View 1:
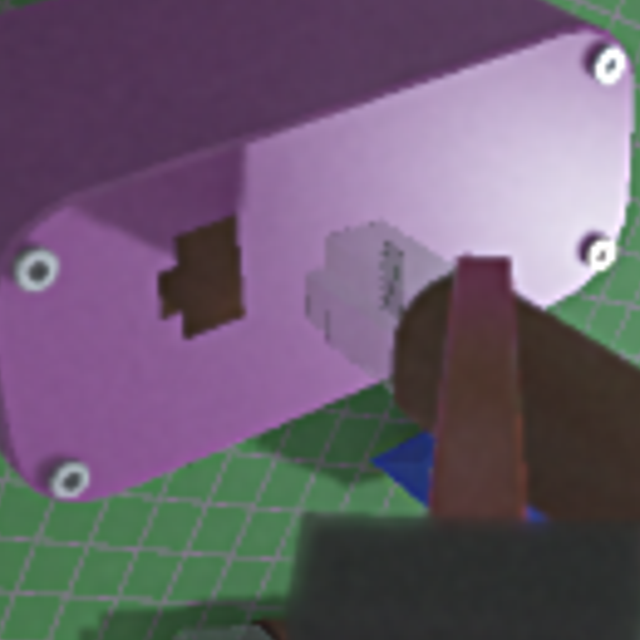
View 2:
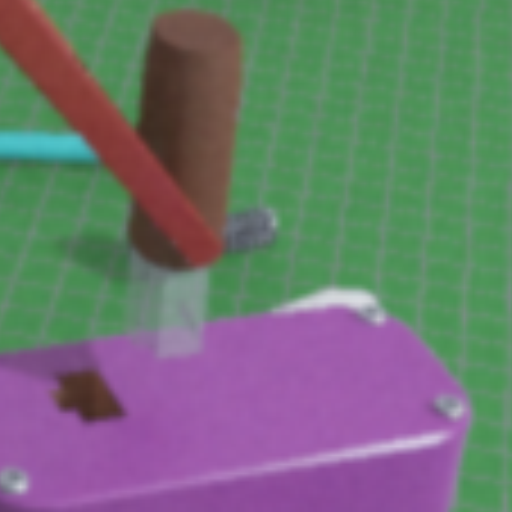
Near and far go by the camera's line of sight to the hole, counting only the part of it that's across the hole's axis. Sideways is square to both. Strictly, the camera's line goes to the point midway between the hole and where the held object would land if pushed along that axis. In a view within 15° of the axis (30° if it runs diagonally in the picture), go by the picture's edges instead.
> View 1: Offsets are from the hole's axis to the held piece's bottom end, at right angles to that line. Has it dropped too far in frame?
No
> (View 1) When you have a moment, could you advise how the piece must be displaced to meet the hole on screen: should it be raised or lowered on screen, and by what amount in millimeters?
Lowered, 8.6 mm
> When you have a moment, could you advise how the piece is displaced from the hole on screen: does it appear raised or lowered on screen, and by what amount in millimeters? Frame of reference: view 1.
Raised, 8.6 mm
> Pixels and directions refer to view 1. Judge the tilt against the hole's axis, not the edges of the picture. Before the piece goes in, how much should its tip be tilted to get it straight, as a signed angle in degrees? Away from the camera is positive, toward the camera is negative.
-3°
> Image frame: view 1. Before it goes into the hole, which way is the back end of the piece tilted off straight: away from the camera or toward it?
The back end is tilted 3° toward the camera.
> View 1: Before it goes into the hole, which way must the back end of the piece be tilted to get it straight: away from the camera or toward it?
The back end must be tilted 3° away from the camera.
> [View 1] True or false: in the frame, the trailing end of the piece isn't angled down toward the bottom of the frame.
True
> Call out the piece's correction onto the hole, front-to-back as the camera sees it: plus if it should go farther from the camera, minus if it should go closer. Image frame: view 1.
-6.5 mm
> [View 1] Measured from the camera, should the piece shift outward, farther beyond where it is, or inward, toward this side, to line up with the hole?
Inward
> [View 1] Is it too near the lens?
No
